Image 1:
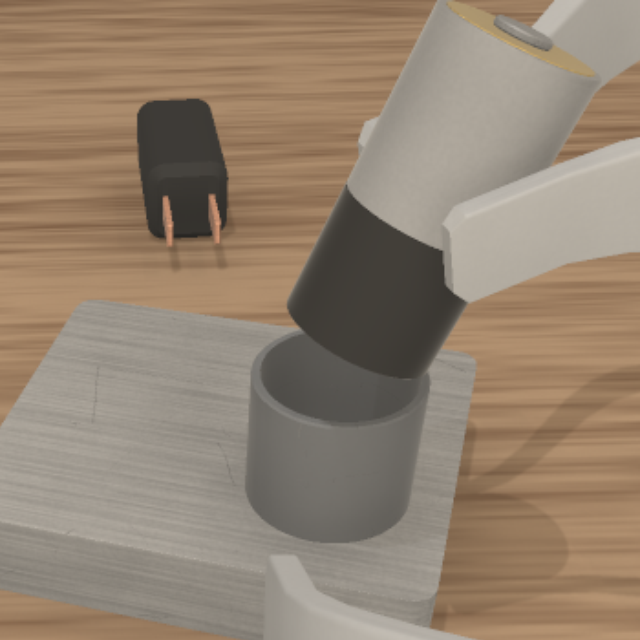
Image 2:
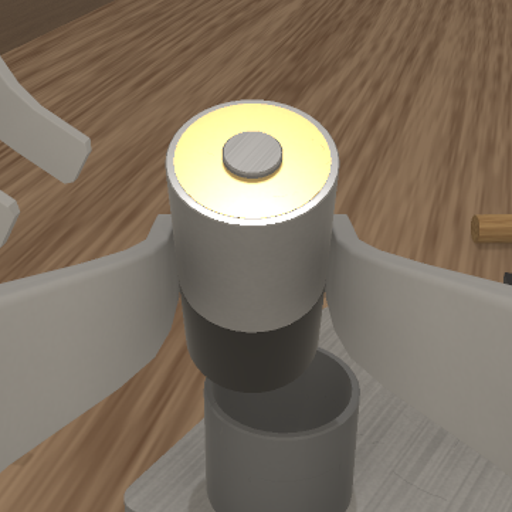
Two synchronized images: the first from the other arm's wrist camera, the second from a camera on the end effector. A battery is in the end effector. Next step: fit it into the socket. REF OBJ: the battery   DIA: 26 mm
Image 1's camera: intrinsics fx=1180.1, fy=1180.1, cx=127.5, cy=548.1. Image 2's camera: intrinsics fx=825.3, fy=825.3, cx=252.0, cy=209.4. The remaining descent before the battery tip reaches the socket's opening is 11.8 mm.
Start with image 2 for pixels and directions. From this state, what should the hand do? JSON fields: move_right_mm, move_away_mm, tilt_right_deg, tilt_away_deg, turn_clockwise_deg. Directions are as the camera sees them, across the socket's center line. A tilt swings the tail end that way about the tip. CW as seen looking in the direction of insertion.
{"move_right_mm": 6.0, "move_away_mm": -0.7, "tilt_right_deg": 0, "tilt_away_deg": 24, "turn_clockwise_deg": 0}
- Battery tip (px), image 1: (356, 335)
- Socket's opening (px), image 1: (340, 373)
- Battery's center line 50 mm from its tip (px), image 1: (521, 37)
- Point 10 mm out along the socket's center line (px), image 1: (345, 325)
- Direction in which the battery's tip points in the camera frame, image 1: [-0.36, 0.75, 0.56]
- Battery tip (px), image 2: (252, 333)
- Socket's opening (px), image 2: (281, 384)
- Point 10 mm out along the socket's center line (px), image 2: (282, 343)
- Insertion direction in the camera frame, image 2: [-0.01, 0.89, 0.45]
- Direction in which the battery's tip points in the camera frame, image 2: [0.00, 0.64, 0.77]
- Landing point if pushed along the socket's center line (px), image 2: (252, 381)
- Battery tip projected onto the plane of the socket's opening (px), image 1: (349, 393)

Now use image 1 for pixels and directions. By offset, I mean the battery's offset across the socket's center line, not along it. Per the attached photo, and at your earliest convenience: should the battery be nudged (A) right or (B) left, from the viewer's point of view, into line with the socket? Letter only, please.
B

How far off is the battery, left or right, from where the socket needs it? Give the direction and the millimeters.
2 mm right
